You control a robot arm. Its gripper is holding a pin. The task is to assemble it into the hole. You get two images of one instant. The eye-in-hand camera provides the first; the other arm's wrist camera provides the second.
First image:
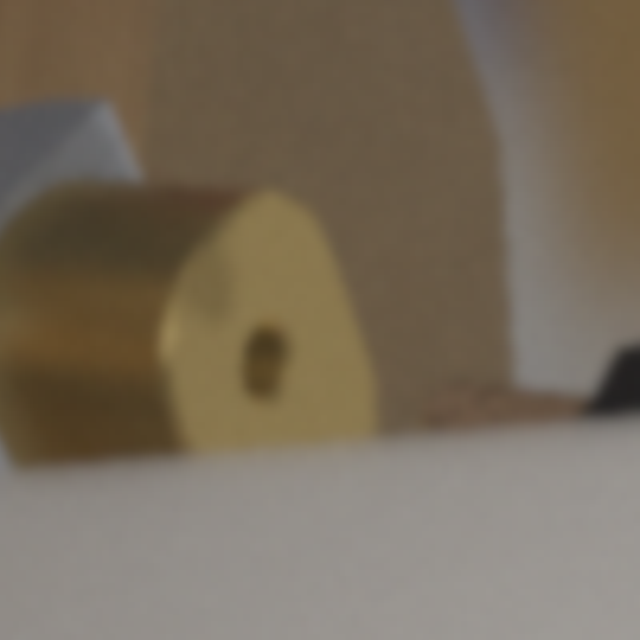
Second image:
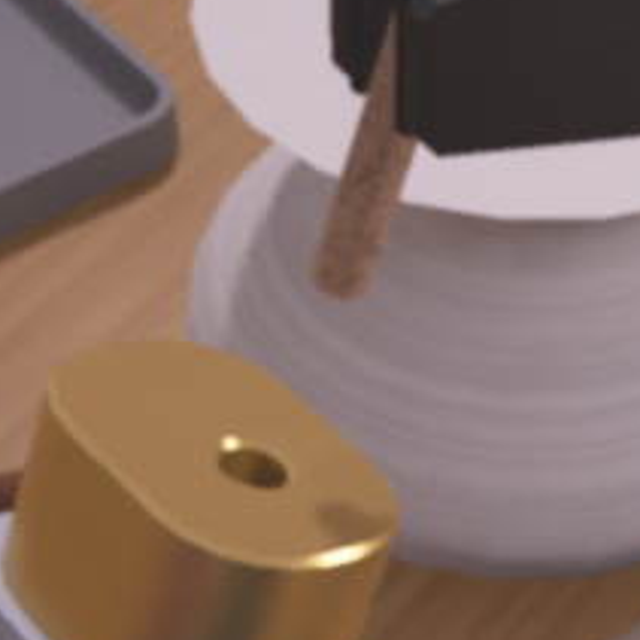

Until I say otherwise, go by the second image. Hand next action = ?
Shift the pin 2.2 mm left and 2.6 mm toward the camera. Then push it straight in.
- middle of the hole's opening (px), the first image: x=268, y=362
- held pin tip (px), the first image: x=435, y=410
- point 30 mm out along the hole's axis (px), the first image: x=573, y=397
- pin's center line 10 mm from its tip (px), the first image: x=541, y=423
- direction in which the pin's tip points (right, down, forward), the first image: [-0.94, -0.10, 0.34]
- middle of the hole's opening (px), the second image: x=254, y=463
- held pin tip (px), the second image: x=336, y=288
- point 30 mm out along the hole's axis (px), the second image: x=346, y=180
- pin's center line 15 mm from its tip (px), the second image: x=385, y=141
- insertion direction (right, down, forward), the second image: [-0.32, 0.83, 0.45]
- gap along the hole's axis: 18.5 mm
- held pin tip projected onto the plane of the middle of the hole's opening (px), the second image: x=281, y=456
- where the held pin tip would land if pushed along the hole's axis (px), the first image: x=249, y=388
